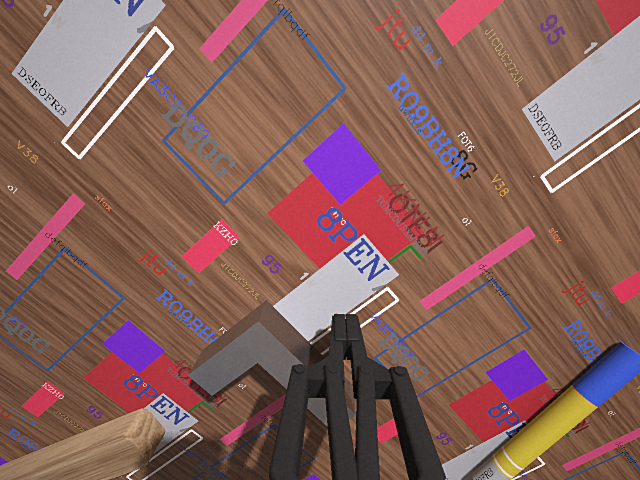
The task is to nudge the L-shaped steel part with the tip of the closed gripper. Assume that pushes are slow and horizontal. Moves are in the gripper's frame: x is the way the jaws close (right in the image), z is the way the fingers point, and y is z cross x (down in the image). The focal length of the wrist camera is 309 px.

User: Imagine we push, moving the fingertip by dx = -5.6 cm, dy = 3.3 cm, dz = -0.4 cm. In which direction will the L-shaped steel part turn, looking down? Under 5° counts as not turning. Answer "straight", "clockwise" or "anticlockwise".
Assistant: anticlockwise

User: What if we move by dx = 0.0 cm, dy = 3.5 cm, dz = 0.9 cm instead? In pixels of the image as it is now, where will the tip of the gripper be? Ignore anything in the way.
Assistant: [342, 357]

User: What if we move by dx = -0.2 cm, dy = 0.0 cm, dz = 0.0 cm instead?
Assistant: [341, 323]

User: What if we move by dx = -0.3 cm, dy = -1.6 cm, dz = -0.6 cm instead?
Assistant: [340, 307]

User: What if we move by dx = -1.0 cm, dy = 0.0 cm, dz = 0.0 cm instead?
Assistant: [327, 323]

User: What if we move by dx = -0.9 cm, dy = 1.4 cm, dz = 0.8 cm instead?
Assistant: [328, 332]
